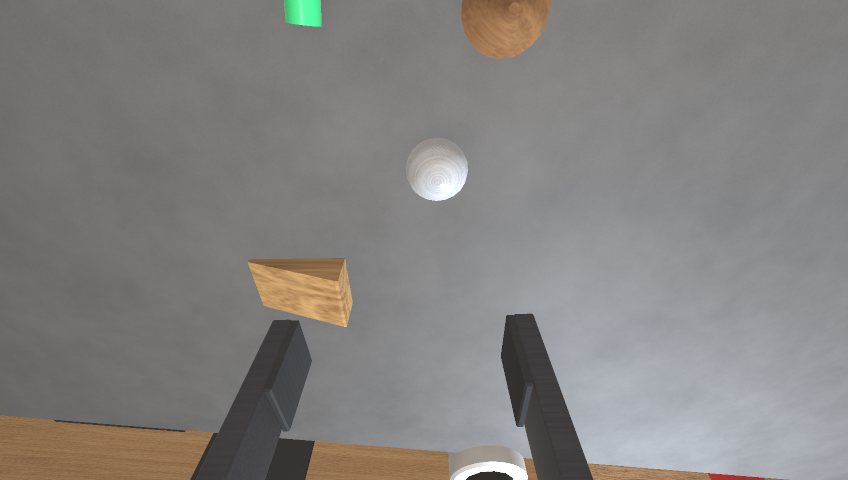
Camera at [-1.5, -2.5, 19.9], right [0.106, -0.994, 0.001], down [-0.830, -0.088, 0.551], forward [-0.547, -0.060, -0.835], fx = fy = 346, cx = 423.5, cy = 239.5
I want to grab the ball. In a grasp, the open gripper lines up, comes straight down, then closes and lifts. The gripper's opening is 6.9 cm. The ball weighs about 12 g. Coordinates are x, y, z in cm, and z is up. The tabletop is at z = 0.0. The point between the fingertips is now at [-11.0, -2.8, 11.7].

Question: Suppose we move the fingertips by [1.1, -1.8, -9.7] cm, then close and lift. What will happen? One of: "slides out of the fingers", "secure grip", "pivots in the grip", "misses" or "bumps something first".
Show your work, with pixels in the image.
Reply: Open fingertips: [384, 195] and [505, 191]
Their height above the table: 2.0 cm
Way in: clear.
The fingers overlap it by 1.4 cm from their tips.
Width at the pads: 3.2 cm
Once gripped, the pads press on it about 15° from head-on.
Weight: about 12 g
Center of mass: [436, 169], 0.9 cm horizontally from the middle of where it's gripped
The pads can hold that.
Answer: secure grip

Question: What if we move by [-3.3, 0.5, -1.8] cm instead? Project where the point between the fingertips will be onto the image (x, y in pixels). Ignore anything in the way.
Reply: [388, 355]

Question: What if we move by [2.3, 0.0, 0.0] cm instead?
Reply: [409, 288]

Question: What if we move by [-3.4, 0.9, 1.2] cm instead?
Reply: [371, 424]

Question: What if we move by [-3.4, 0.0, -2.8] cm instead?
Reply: [400, 341]
